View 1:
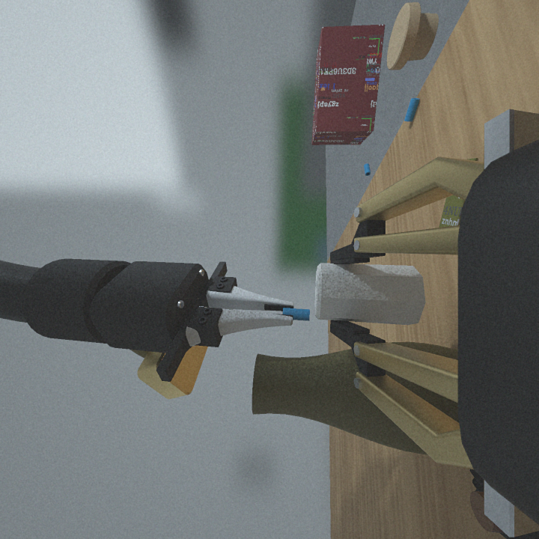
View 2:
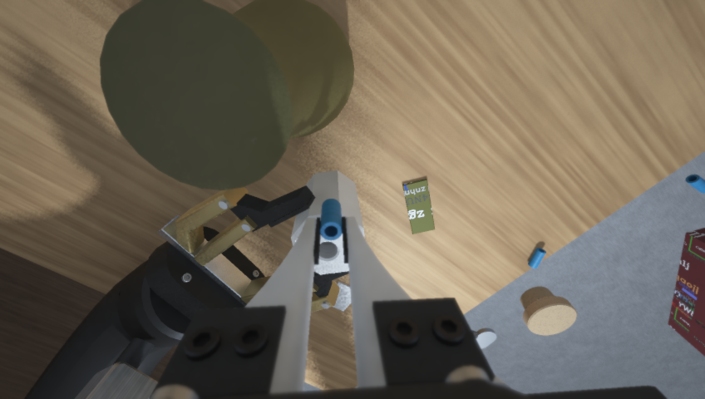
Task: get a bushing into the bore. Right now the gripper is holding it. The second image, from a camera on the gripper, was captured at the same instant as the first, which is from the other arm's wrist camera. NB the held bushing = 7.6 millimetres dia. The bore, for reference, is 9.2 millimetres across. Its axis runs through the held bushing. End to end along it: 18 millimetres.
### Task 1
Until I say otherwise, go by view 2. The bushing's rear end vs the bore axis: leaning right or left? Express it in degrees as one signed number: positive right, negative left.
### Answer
0.1
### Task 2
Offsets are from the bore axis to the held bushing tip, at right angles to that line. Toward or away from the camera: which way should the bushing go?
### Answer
Away from the camera
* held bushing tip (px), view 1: (309, 315)
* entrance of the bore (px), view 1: (316, 290)
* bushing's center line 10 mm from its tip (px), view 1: (294, 314)
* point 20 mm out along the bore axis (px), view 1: (283, 288)
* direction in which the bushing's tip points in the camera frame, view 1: [0.99, 0.04, -0.15]
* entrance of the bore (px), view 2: (327, 251)
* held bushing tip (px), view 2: (331, 207)
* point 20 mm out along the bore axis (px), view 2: (326, 283)
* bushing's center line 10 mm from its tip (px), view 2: (331, 220)
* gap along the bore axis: 0.31 cm
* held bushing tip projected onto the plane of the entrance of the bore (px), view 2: (331, 203)
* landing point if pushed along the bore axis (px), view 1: (314, 315)
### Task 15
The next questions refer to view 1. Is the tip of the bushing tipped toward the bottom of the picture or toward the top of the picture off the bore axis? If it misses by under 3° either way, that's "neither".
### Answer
neither
